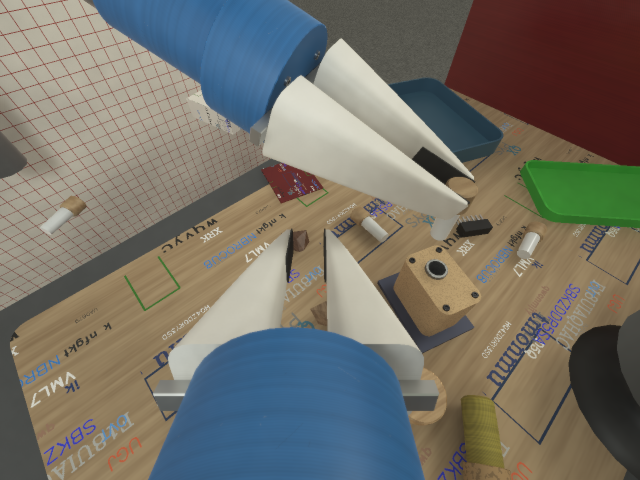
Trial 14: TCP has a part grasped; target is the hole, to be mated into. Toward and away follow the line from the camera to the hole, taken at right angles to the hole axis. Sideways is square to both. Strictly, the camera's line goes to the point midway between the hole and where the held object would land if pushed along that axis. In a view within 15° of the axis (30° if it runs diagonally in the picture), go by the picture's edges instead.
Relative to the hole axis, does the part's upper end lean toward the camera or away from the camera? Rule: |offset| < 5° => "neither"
neither
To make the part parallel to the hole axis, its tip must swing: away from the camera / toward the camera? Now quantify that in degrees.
0°
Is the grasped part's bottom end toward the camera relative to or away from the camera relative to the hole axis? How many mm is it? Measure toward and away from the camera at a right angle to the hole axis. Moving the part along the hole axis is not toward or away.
away, 0.6 mm
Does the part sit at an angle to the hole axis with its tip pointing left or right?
right
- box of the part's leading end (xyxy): [430, 227, 447, 240]
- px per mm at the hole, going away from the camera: 1.0
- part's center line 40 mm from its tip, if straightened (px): (461, 192)
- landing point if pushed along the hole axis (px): (423, 260)
